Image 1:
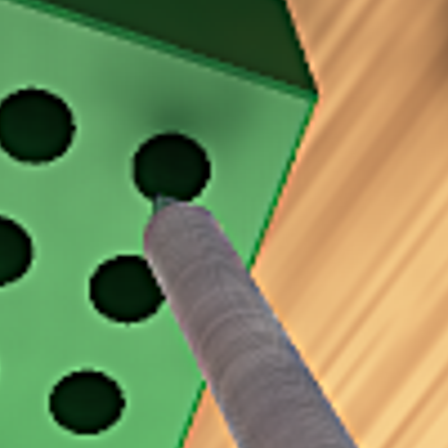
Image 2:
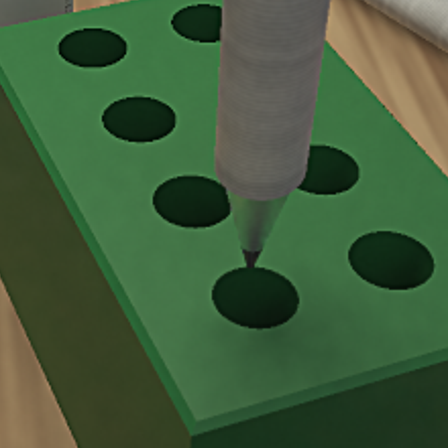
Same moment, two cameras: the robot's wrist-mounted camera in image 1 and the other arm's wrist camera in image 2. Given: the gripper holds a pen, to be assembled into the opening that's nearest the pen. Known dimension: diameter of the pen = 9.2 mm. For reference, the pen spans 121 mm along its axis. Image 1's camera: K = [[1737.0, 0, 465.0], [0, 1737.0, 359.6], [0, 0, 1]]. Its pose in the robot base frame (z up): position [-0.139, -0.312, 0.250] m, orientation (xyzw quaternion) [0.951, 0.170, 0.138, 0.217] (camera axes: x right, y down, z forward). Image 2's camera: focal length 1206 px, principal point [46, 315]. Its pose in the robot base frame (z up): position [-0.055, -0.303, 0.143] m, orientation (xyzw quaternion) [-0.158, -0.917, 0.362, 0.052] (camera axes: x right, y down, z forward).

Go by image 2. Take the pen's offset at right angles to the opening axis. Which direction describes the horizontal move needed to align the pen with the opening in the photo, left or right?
Right

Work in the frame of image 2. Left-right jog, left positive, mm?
-1.1 mm

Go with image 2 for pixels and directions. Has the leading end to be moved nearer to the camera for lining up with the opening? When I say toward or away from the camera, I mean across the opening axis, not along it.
Yes

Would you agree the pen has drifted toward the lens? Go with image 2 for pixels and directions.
No

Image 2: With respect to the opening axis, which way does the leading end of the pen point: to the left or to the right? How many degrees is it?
2 degrees right

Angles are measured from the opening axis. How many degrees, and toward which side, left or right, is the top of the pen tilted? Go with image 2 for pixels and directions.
2 degrees, left

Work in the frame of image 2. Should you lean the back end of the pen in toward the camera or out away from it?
away

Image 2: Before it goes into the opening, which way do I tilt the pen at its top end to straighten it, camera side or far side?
Far side

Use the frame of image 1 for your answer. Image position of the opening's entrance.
[171, 169]

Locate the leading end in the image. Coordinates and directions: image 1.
[158, 196]

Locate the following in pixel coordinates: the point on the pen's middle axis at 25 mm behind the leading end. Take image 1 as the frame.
[196, 265]

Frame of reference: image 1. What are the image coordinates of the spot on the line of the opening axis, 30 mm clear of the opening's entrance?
[182, 269]

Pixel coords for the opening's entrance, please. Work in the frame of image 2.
[255, 297]

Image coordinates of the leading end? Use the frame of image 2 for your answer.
[250, 264]

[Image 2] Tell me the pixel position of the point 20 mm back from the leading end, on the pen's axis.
[262, 143]

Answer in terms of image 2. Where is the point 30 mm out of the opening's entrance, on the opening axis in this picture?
[289, 76]

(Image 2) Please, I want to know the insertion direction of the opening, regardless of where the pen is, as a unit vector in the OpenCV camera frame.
[0.02, 0.68, 0.73]

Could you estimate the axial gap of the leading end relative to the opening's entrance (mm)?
1.9

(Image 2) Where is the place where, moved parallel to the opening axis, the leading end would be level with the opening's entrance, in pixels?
[248, 276]

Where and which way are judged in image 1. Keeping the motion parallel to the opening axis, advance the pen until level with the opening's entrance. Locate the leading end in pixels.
[157, 190]

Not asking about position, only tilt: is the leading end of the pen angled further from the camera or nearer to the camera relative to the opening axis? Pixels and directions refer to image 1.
Further

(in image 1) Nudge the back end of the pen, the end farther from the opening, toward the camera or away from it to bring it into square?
Away from it

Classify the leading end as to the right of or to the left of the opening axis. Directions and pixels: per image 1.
Left
